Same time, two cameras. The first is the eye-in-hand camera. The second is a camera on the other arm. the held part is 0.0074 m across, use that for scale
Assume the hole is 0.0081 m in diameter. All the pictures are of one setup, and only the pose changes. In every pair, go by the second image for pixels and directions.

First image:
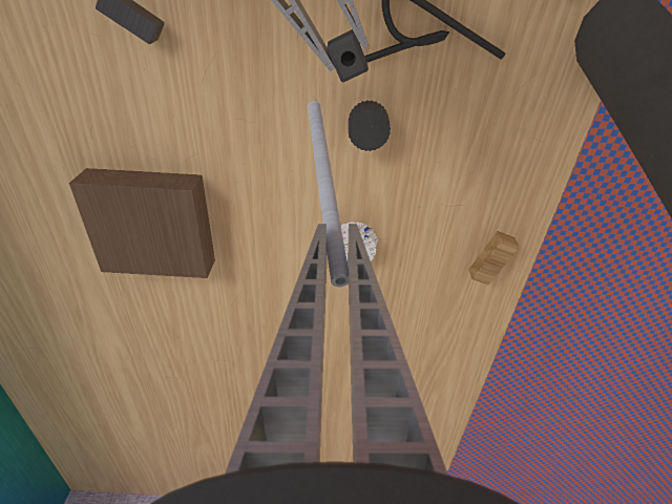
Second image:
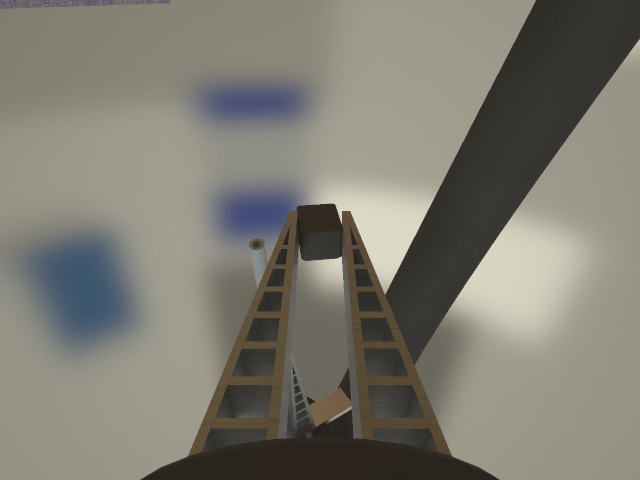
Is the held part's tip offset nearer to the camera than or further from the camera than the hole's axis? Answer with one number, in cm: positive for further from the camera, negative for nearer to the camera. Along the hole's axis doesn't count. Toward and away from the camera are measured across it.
1.34

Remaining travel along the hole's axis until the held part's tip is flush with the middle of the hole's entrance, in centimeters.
0.56 cm

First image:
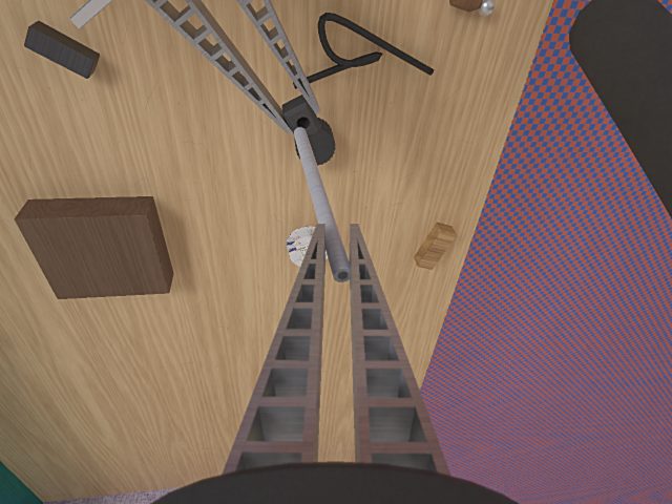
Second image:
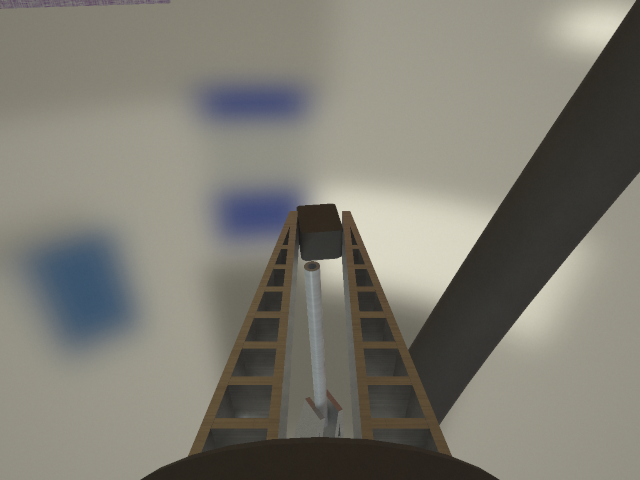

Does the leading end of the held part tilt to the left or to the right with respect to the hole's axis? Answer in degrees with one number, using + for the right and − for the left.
-2

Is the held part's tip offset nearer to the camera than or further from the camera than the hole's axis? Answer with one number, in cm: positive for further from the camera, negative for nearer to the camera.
-0.04

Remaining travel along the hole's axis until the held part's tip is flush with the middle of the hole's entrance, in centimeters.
1.00 cm

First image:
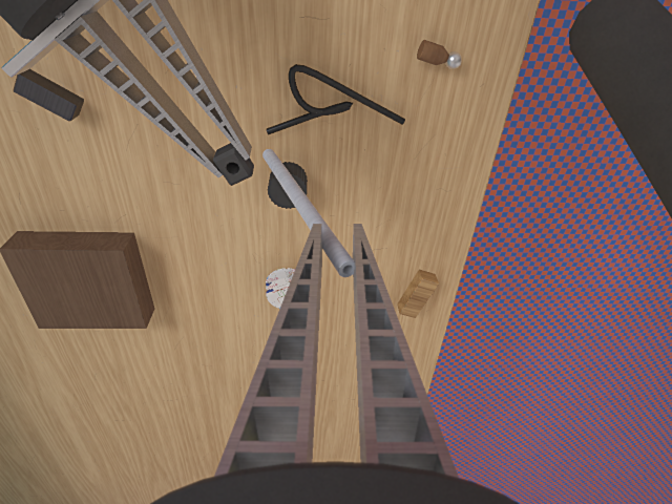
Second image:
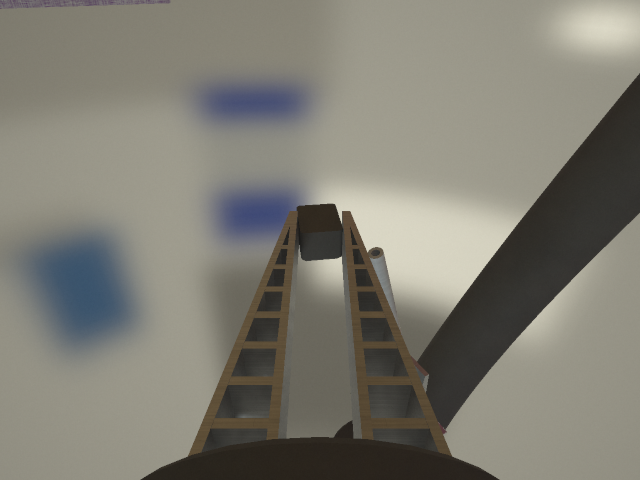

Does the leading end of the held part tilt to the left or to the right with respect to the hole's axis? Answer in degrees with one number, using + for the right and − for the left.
-14

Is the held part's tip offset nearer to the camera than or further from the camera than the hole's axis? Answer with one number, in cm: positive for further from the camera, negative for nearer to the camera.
0.57

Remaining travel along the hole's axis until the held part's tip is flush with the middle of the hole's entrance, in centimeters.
0.54 cm
